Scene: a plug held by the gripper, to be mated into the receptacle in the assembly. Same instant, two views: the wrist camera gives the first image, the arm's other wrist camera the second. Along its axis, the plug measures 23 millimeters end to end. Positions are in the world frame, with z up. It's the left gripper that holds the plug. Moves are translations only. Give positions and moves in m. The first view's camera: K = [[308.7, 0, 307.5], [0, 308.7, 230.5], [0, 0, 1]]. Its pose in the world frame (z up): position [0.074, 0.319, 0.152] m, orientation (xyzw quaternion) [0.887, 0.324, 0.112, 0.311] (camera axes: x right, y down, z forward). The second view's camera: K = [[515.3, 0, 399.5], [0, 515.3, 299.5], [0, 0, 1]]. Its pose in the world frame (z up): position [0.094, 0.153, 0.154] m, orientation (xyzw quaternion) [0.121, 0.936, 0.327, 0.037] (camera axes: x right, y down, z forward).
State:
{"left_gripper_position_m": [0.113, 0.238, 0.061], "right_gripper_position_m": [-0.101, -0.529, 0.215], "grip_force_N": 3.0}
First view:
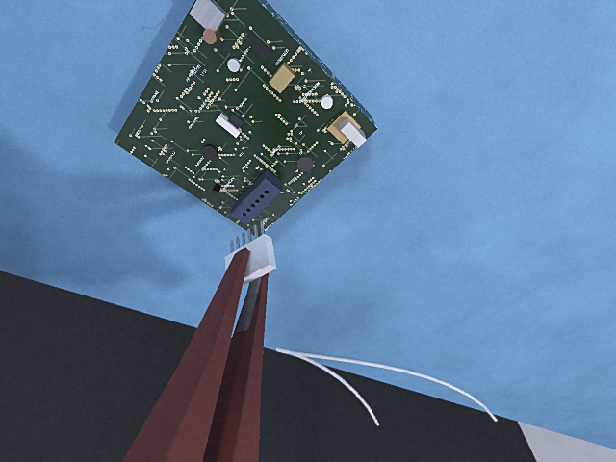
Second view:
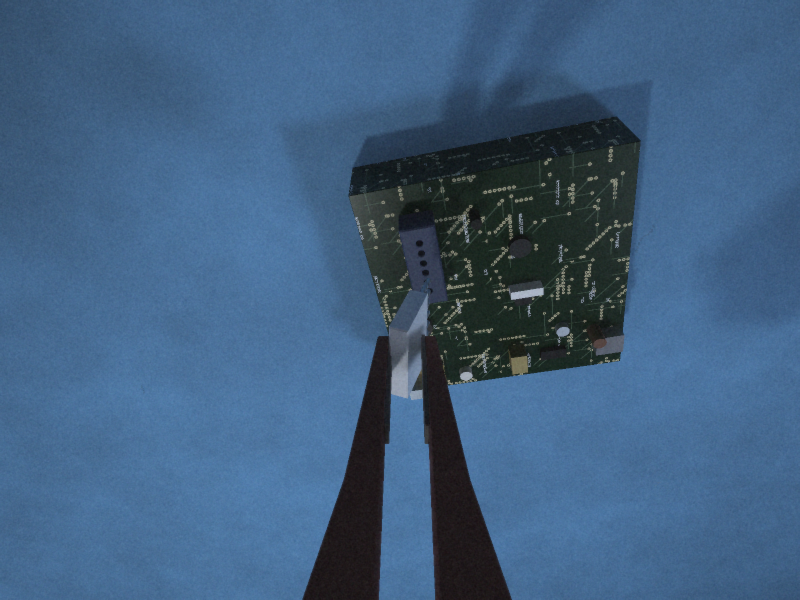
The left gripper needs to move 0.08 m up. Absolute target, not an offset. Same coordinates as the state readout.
[0.113, 0.238, 0.141]
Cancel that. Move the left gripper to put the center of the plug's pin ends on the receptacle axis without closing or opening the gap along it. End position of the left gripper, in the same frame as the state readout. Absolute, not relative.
[0.113, 0.240, 0.061]
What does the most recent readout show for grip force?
3.0 N
